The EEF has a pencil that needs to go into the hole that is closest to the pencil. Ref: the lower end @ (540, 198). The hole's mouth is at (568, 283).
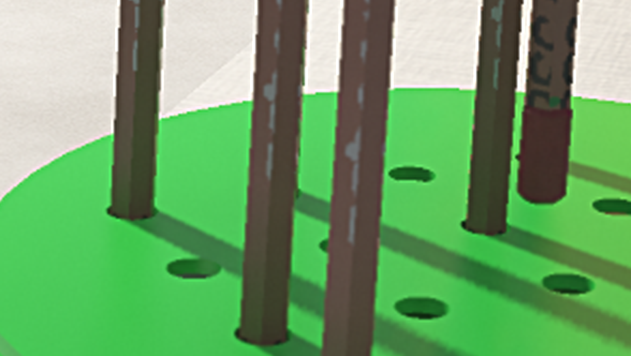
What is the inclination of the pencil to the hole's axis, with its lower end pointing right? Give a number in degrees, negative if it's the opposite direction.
0

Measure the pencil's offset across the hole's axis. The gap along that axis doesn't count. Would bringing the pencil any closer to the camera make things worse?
Yes

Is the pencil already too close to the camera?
Yes

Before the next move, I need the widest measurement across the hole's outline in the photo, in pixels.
54 px

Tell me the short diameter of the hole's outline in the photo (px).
21 px

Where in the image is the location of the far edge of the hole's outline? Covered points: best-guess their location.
(569, 273)

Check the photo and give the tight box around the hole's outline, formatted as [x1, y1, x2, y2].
[541, 273, 595, 294]

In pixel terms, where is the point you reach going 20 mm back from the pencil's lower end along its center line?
(551, 62)

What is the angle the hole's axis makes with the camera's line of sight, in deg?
68 degrees

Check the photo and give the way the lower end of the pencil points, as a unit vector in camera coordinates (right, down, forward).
[-0.07, 0.99, 0.15]

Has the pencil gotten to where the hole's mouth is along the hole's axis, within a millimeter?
no

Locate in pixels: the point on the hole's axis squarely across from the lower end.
(576, 190)
